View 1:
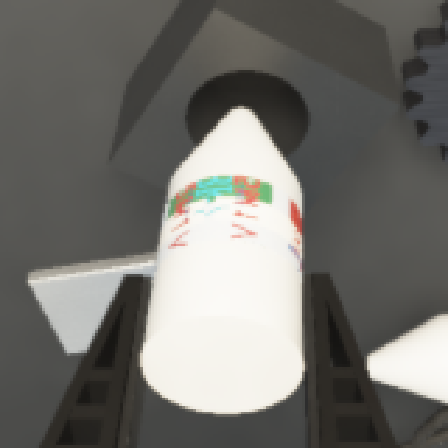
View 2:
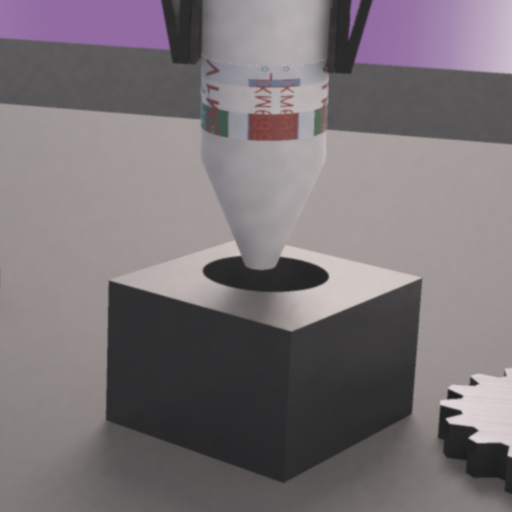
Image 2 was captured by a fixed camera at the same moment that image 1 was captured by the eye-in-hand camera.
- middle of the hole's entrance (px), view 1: [247, 120]
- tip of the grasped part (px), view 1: [241, 120]
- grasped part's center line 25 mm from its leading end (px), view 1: [234, 208]
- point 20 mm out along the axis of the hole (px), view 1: [244, 186]
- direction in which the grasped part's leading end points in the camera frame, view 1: [0.01, -0.59, 0.81]
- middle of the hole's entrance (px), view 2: [265, 272]
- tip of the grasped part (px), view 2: [260, 264]
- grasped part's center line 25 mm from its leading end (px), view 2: [263, 145]
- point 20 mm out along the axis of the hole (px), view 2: [270, 177]
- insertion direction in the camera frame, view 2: [-0.03, 0.97, 0.26]
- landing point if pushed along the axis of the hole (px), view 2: [260, 270]
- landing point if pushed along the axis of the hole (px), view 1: [241, 116]

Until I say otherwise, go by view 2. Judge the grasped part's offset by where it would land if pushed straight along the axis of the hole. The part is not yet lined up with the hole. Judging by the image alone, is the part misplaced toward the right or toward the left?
Toward the left

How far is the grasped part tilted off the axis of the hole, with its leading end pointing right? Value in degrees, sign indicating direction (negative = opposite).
+1

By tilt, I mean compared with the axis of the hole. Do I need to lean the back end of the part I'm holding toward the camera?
No.

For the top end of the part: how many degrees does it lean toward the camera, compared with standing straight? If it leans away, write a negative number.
+2°

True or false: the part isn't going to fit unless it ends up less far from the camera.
True

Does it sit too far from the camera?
Yes.
